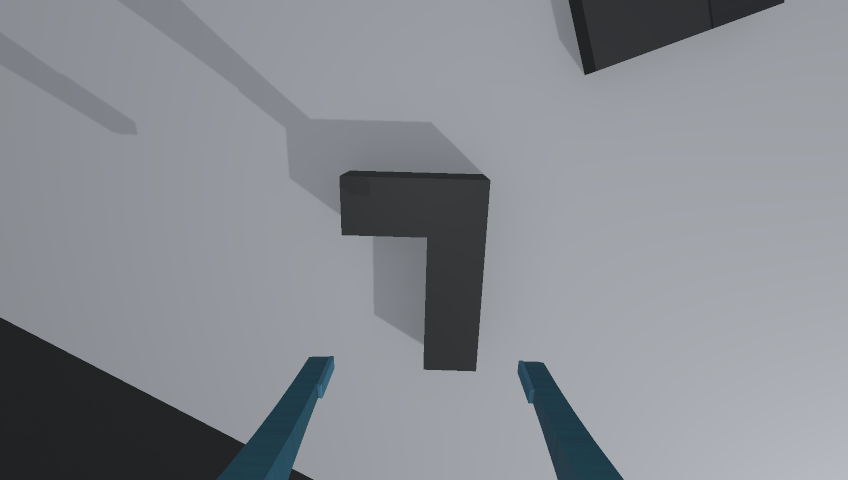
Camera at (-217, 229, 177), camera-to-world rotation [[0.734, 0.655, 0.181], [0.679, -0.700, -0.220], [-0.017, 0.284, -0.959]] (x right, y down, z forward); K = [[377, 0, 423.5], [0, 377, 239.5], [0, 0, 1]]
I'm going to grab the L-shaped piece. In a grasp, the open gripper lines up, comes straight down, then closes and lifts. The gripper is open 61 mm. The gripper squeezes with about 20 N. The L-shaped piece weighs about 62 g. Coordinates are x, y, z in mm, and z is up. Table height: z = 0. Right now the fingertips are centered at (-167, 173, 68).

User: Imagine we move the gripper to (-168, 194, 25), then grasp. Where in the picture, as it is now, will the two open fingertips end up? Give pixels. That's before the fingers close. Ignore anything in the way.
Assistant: (387, 269) and (529, 272)

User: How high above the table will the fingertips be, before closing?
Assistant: 25 mm

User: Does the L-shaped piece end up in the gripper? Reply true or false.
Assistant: false
